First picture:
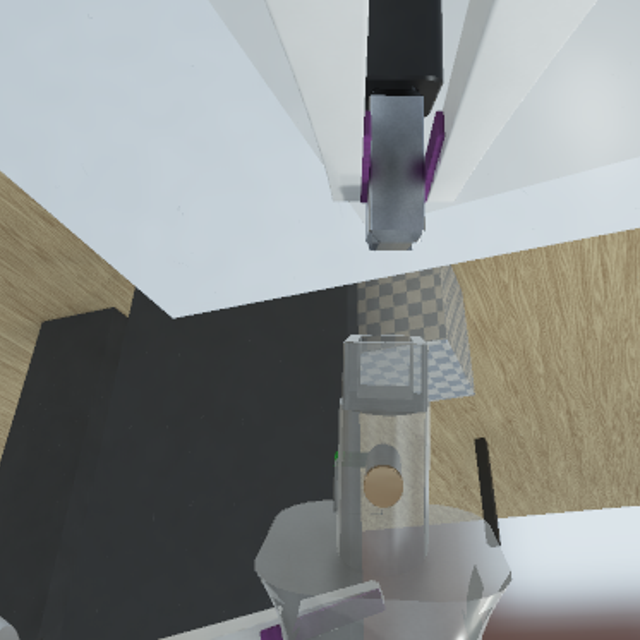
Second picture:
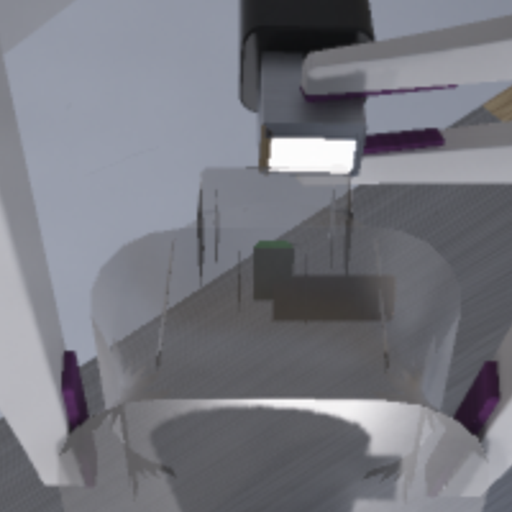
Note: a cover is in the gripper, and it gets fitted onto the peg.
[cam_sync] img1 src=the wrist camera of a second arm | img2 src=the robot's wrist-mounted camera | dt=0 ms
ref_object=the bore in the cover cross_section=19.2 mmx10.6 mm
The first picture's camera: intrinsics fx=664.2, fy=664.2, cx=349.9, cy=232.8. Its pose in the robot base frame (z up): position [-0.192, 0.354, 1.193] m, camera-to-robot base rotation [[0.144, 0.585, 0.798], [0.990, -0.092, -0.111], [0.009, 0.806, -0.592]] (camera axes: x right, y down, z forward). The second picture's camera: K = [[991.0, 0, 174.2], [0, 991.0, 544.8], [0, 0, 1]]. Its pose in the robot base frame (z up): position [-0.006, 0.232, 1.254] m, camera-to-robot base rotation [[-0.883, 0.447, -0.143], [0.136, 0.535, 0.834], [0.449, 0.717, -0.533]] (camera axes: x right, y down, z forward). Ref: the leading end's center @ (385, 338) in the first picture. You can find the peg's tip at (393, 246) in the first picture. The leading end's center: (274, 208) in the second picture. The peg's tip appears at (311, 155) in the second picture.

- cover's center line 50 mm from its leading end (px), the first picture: (381, 596)
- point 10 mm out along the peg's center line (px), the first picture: (393, 297)
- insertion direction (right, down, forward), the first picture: [0.00, -0.99, 0.13]
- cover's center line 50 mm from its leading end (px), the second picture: (270, 415)
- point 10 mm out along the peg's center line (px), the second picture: (314, 188)
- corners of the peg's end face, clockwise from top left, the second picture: (265, 132), (363, 134), (356, 179), (262, 176)
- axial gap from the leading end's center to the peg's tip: 18.1 mm
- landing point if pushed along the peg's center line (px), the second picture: (272, 149)
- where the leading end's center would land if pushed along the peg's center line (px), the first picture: (385, 250)

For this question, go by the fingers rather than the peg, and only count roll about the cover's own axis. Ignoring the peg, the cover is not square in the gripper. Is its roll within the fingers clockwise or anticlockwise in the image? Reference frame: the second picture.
Anticlockwise

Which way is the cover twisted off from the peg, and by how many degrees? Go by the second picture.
Counterclockwise, 4°

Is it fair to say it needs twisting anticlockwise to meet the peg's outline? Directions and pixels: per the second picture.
No

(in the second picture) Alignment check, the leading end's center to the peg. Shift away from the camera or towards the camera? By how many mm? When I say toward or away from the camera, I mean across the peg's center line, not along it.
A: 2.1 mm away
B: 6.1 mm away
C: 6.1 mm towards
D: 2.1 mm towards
A

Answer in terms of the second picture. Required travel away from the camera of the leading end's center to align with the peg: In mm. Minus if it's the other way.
2.1

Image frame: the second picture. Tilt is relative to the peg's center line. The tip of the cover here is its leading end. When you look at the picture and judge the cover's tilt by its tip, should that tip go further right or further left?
The tip should go further left.

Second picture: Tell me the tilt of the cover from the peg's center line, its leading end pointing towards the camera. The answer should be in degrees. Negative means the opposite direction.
-1

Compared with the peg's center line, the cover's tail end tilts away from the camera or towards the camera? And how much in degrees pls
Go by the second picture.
towards, 1 degree

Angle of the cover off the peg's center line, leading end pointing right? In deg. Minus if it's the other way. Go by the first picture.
1
